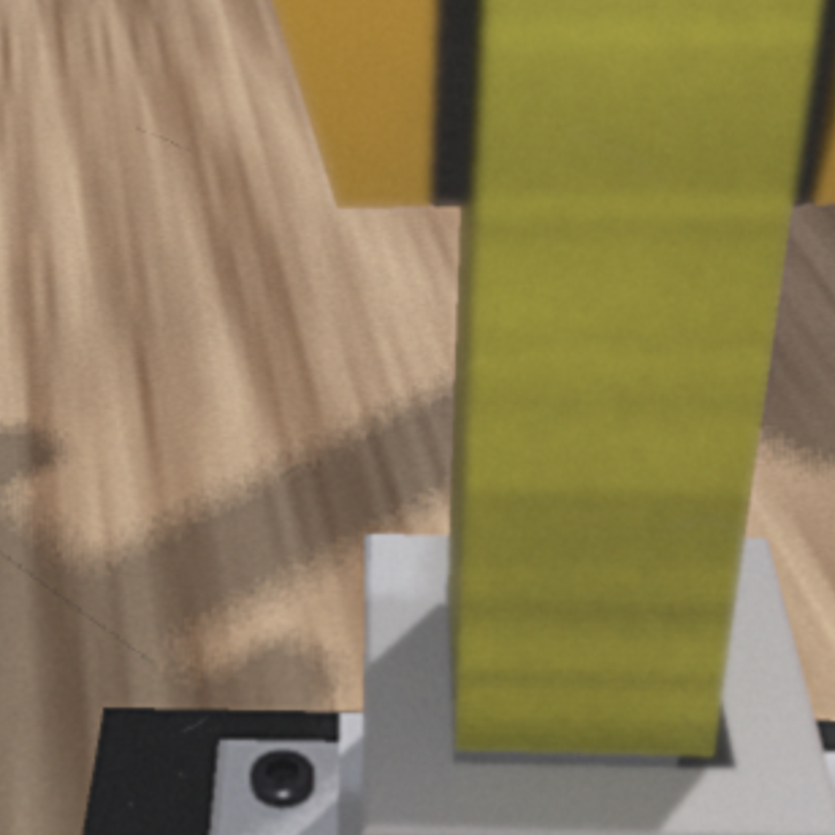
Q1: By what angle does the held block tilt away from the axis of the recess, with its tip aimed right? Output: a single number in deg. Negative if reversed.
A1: 0
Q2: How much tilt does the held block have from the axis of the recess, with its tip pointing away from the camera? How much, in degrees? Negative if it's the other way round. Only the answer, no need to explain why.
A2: 0
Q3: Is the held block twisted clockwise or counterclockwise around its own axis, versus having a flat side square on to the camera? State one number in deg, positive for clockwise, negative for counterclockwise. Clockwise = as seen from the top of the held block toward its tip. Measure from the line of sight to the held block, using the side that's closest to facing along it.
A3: -8
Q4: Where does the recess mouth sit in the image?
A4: [582, 670]
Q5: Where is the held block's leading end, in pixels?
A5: [572, 672]
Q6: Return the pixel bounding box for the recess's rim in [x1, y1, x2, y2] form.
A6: [445, 582, 736, 769]
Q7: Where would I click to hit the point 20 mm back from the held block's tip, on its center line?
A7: [593, 418]
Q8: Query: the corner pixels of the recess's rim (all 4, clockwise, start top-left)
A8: [445, 582], [698, 585], [736, 769], [453, 763]
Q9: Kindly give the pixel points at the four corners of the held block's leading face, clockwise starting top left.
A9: [458, 598], [669, 601], [698, 755], [466, 750]
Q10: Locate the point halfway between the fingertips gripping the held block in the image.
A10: [613, 178]
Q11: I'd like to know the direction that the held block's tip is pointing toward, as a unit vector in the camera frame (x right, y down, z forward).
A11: [0.04, 0.83, 0.55]
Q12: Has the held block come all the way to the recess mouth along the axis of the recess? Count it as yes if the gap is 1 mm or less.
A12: yes
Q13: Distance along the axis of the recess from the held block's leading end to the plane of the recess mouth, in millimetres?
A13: 0 mm
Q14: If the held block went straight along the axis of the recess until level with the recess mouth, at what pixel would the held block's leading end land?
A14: [572, 675]
